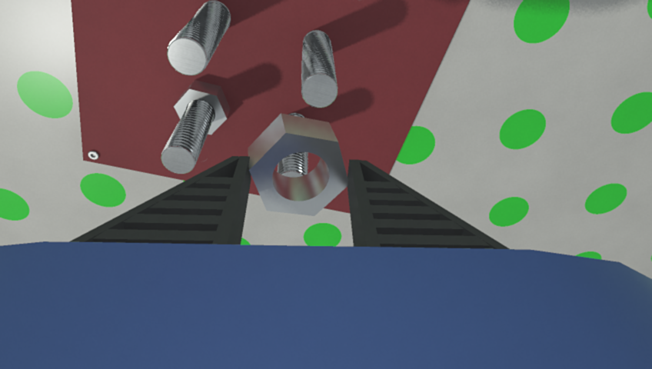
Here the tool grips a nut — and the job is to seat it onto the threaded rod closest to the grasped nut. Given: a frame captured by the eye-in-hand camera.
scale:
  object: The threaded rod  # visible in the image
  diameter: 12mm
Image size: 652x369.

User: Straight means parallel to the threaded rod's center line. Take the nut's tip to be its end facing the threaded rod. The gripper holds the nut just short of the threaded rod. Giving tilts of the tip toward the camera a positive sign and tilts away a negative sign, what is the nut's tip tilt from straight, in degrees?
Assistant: -3.7°
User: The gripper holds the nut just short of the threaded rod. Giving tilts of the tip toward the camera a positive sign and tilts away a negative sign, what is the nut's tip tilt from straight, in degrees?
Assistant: -3.7°
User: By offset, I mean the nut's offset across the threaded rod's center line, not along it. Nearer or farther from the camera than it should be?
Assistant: nearer
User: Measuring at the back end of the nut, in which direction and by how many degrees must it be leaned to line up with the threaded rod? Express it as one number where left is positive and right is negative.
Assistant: +8.6°
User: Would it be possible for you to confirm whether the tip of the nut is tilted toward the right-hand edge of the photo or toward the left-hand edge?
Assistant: It is tilted toward the left-hand edge.
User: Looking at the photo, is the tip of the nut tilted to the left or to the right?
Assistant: To the left.
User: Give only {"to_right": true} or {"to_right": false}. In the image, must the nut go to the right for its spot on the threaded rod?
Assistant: {"to_right": true}
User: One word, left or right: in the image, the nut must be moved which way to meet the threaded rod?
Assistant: right
